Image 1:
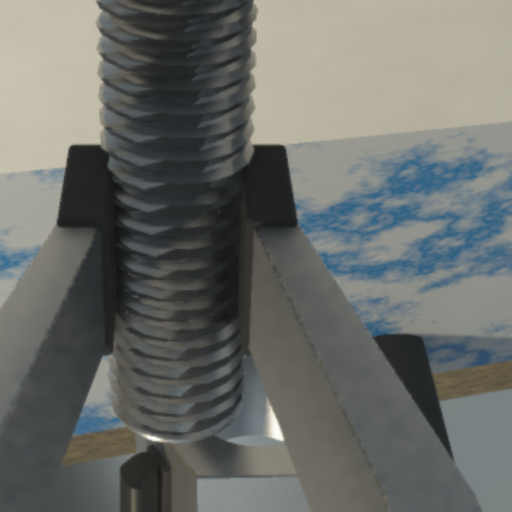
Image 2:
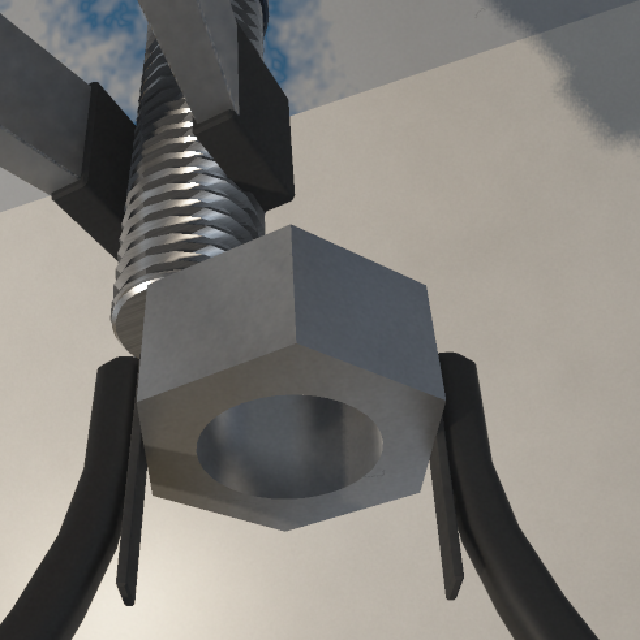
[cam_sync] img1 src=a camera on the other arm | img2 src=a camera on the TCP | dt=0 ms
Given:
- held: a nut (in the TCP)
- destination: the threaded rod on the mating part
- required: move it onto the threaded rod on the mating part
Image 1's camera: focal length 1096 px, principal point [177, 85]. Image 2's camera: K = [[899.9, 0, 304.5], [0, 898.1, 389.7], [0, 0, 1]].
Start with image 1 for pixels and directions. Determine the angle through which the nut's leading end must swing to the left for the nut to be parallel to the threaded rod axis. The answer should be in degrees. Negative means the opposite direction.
-1
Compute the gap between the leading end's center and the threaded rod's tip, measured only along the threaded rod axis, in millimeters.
3.7 mm
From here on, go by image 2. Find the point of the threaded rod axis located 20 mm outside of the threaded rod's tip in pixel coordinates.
[181, 441]
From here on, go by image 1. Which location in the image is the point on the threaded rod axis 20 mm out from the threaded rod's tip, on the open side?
[176, 482]
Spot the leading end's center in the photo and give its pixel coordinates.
[256, 396]
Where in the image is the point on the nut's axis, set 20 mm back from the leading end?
[256, 481]
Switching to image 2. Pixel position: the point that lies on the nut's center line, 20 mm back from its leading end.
[289, 448]
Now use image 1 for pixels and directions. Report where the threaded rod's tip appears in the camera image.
[176, 397]
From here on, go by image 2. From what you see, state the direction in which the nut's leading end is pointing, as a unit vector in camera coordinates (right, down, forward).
[-0.04, -0.79, 0.61]
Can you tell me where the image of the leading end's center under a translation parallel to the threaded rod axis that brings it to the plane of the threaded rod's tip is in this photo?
[285, 317]
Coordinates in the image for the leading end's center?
[285, 336]
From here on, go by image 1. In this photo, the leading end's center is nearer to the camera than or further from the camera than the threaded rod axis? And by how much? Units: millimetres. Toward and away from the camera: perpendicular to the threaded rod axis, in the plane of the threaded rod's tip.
Further, 5.1 mm
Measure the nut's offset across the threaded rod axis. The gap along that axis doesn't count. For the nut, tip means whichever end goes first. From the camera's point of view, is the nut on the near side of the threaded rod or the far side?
The far side.
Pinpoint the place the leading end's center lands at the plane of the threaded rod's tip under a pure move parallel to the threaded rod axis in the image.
[257, 380]
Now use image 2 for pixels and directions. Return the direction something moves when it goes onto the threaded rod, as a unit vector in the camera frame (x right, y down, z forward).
[-0.03, -0.81, 0.59]
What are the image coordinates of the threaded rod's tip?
[188, 330]
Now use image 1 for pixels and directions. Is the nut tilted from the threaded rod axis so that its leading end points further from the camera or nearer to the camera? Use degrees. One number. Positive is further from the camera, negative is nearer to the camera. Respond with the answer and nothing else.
1
